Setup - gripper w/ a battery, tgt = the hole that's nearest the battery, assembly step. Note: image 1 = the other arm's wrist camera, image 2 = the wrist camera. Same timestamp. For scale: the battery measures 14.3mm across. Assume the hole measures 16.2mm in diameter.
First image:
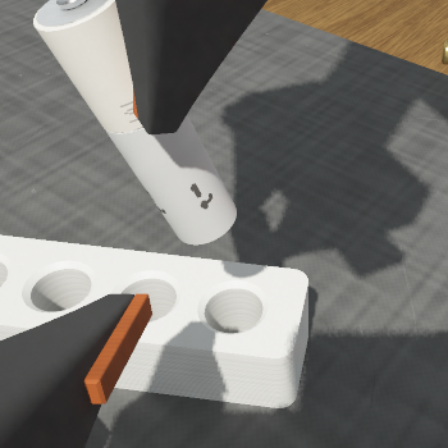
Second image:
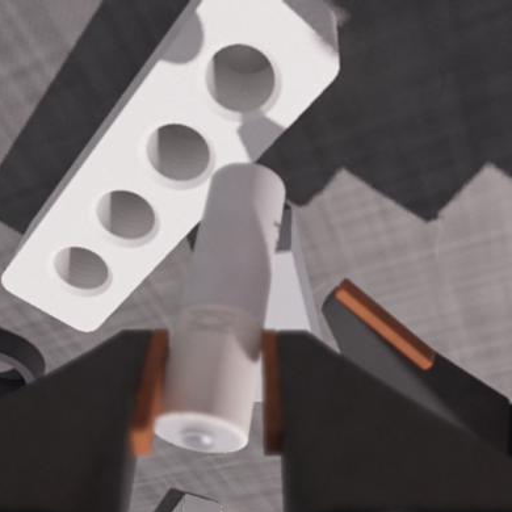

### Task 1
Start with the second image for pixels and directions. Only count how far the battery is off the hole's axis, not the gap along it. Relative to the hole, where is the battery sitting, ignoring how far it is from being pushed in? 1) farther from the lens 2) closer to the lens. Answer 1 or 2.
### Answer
1
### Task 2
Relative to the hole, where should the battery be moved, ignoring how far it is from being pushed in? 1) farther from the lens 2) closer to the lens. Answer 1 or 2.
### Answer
2
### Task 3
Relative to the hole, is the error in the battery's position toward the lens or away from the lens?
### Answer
Away from the lens
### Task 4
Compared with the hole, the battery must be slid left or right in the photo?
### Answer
Left
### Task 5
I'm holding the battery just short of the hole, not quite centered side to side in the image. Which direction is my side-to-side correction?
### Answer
Leftward.
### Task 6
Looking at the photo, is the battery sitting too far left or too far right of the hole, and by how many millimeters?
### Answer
Too far right, 4.9 mm
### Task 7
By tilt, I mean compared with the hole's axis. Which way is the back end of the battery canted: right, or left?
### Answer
It's canted left.
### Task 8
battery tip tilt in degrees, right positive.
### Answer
2.2
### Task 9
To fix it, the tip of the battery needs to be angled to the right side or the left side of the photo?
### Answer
It needs to be angled to the left side.
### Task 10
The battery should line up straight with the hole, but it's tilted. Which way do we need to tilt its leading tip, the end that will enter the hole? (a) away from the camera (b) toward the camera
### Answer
a
